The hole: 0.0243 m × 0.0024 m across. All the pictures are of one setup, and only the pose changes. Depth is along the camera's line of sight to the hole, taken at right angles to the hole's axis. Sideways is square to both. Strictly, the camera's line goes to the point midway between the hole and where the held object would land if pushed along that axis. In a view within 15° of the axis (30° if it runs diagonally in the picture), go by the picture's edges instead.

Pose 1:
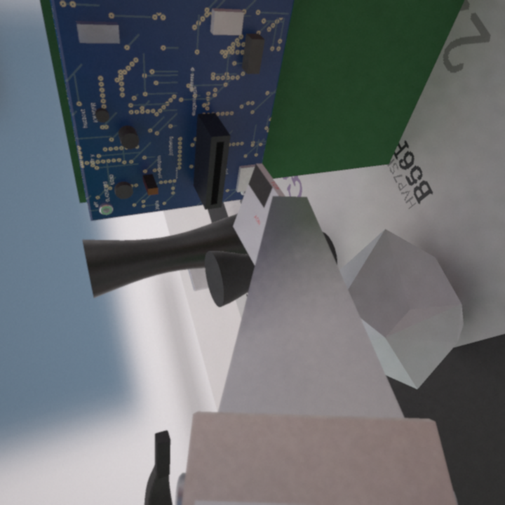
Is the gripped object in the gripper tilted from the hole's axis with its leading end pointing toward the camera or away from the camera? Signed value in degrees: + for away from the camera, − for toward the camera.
0

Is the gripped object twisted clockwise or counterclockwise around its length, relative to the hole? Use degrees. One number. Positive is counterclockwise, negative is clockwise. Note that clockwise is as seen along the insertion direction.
-10

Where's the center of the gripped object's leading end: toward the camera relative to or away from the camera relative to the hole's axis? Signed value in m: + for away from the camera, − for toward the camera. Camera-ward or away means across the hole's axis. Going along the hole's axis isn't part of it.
0.0030

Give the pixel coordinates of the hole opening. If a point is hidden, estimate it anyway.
(216, 175)

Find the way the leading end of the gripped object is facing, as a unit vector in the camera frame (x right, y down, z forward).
[-0.39, -0.70, 0.60]

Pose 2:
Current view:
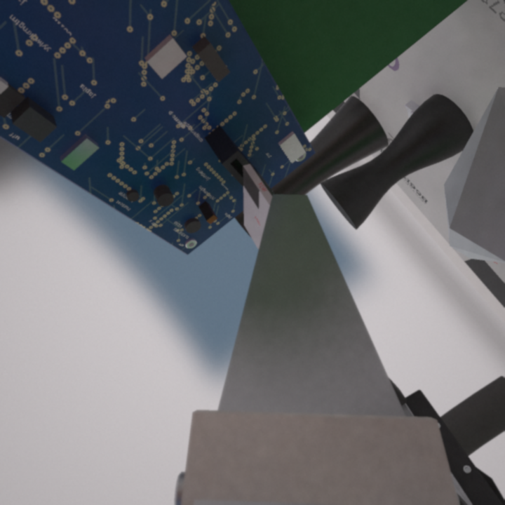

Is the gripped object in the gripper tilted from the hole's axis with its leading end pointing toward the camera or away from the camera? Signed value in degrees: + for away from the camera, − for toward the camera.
2

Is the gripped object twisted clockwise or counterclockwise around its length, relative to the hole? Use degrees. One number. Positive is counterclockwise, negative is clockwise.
-31

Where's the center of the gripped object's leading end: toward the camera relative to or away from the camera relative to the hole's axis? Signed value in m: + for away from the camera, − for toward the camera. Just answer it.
0.0002

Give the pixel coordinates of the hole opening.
(252, 182)

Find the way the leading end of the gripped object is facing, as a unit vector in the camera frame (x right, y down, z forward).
[-0.39, -0.70, 0.60]

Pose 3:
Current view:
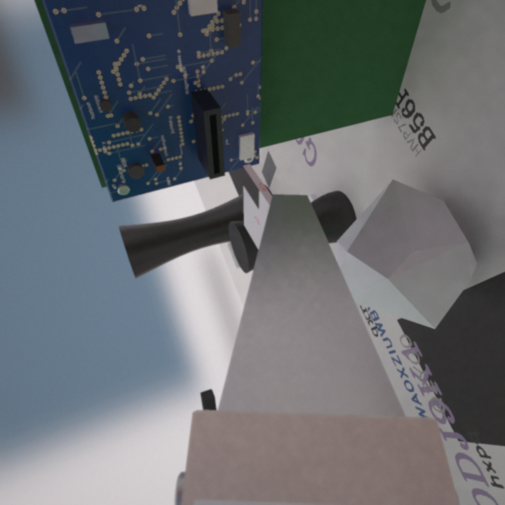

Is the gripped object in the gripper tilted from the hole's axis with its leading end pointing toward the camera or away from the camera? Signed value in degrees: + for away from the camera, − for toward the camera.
0

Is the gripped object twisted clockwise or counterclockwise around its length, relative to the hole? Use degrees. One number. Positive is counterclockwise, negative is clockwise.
0

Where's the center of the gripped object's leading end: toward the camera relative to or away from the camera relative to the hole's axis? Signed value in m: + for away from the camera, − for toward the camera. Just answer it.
0.0000

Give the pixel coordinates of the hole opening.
(215, 146)

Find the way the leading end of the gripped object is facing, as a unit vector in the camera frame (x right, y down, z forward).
[-0.39, -0.70, 0.60]

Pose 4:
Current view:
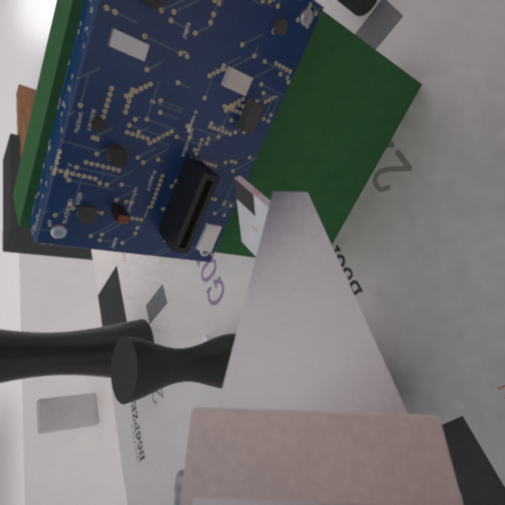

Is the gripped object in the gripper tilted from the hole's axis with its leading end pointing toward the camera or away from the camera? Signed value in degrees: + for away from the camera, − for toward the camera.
0

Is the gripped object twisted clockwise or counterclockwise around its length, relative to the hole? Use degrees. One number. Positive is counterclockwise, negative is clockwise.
33

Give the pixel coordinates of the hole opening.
(195, 215)

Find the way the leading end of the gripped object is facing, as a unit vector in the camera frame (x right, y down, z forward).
[-0.50, -0.53, 0.69]

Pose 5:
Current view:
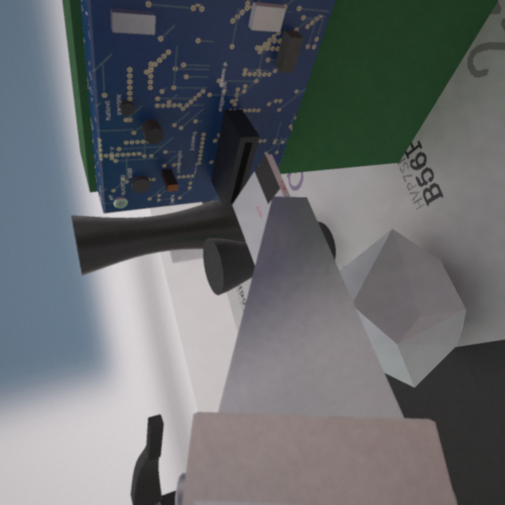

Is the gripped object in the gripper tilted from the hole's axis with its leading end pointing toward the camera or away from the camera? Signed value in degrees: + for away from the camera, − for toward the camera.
-10

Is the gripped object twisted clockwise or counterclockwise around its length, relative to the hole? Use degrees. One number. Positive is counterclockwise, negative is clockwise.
-8

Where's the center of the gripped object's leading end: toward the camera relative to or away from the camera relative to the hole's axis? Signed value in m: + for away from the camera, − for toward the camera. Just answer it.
-0.0024

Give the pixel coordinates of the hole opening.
(240, 175)

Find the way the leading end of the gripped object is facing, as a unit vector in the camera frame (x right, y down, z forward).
[-0.33, -0.87, 0.37]

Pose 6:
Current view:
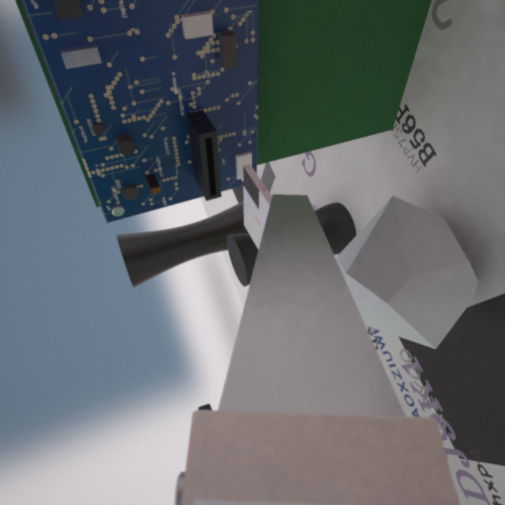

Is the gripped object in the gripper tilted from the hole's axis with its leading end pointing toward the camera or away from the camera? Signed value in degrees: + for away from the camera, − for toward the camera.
0

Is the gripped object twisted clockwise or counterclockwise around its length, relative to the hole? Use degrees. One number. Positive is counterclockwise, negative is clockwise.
0

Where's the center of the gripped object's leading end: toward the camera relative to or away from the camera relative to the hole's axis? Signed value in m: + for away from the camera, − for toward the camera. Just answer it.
-0.0013

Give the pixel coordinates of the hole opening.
(211, 168)

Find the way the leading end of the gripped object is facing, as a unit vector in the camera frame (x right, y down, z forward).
[-0.39, -0.70, 0.60]

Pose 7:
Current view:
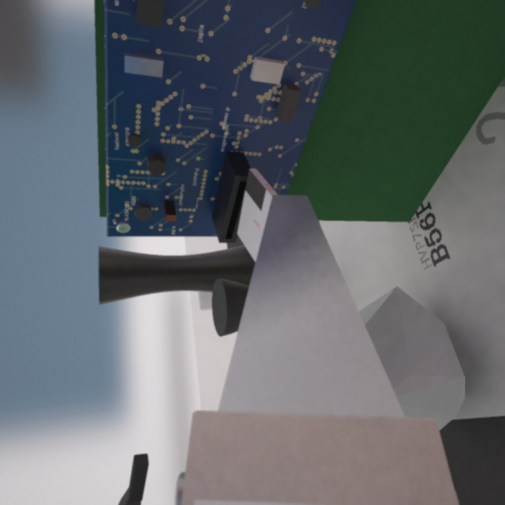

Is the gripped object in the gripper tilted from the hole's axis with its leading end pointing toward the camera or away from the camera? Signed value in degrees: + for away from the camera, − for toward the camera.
1

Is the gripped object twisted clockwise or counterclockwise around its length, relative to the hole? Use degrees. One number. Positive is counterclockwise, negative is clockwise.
2

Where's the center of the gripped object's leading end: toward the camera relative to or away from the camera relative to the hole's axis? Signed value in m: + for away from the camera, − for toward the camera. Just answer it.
-0.0044

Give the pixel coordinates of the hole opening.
(235, 211)

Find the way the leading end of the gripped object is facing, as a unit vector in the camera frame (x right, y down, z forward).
[-0.41, -0.63, 0.66]

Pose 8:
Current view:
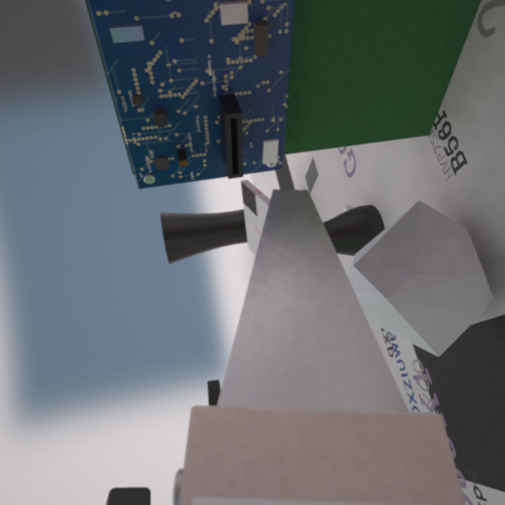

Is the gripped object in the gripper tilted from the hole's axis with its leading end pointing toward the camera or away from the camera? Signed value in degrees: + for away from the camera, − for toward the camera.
16

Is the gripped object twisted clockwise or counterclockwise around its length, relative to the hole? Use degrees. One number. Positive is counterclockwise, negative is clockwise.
0

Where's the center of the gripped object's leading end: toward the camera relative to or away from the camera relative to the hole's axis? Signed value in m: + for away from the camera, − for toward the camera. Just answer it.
0.0018

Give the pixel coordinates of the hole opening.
(234, 148)

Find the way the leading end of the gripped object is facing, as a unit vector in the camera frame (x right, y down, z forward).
[-0.38, -0.46, 0.80]
